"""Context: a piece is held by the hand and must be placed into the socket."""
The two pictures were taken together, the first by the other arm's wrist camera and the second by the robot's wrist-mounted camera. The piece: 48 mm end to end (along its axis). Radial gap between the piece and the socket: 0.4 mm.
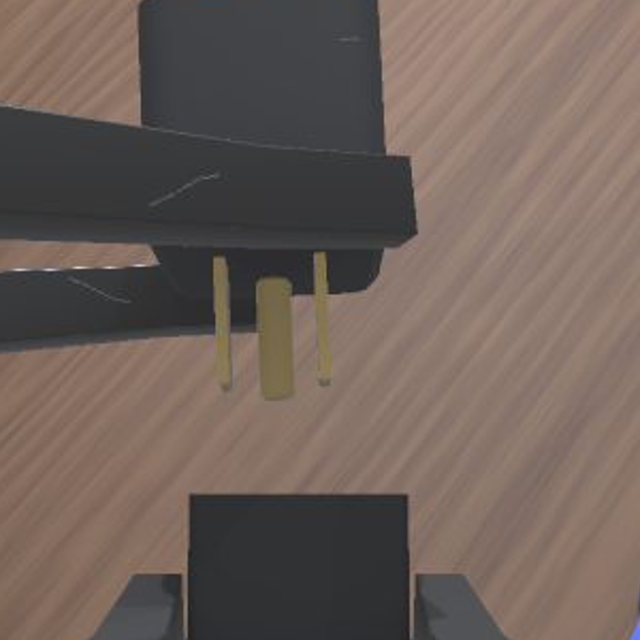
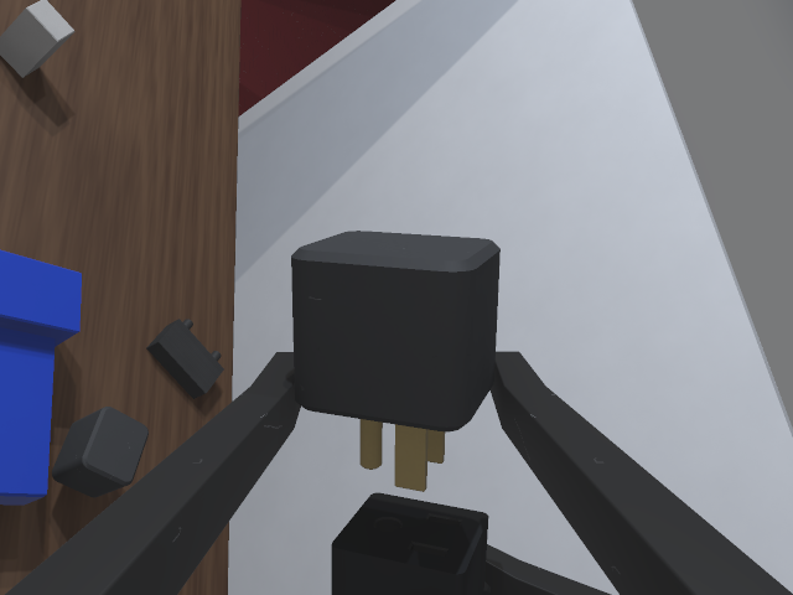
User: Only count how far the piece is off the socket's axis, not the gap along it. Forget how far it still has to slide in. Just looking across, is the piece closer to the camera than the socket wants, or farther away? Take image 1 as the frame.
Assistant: farther away
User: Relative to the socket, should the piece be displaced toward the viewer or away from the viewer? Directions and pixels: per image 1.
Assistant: Toward the viewer
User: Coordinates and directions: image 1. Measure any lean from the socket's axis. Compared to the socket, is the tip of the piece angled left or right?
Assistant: Right.
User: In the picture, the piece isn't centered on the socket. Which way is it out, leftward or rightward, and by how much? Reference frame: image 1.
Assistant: Leftward, 2.9 mm
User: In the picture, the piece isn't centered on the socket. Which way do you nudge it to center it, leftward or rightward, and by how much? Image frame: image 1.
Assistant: Rightward, 2.9 mm
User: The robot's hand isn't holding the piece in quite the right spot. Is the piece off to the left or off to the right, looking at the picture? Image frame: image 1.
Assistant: It's off to the left.
